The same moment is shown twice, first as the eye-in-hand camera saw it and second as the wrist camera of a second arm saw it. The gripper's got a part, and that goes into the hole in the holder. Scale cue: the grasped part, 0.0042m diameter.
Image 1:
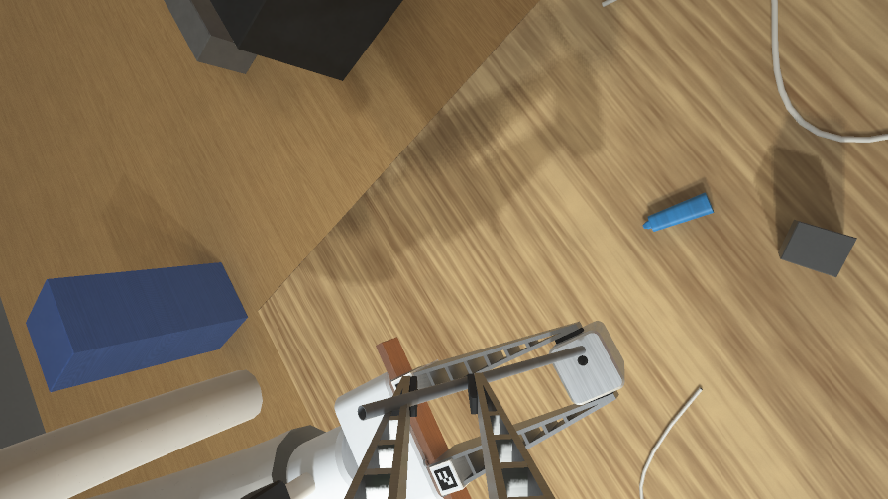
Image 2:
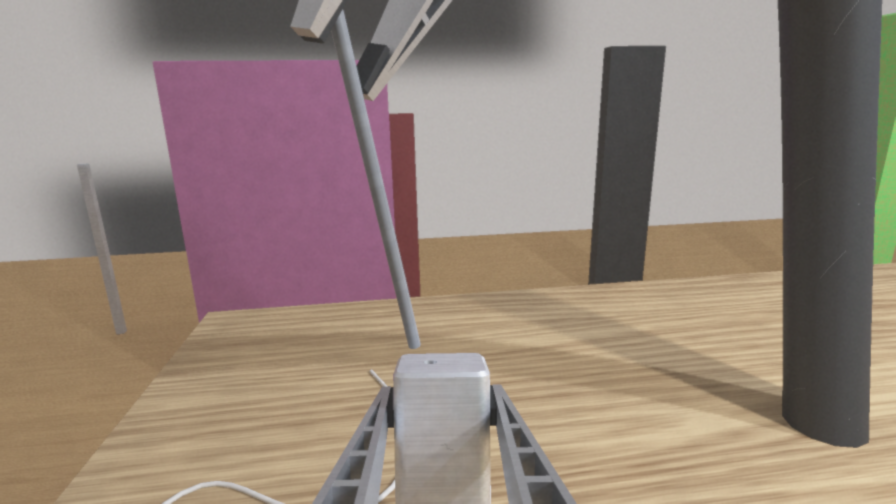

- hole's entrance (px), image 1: [582, 360]
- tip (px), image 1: [581, 349]
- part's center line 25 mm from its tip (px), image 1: [553, 357]
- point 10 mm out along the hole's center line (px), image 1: [581, 364]
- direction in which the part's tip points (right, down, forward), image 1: [0.69, 0.00, 0.72]
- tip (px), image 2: [414, 345]
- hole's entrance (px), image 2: [430, 362]
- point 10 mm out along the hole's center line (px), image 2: [429, 332]
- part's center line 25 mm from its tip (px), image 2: [399, 280]
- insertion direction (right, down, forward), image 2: [0.01, 1.00, 0.04]
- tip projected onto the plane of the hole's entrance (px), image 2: [414, 360]
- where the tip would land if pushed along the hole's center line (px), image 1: [582, 348]
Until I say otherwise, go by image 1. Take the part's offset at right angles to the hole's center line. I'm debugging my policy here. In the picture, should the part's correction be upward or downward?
Downward
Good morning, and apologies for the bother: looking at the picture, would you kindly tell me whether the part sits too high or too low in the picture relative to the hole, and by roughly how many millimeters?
Too high, by 6 mm
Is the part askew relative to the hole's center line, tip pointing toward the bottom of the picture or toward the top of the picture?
up
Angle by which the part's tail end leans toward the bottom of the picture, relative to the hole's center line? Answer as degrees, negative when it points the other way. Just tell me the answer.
2
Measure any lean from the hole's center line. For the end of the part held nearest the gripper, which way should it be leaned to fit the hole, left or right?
right
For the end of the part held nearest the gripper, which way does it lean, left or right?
left
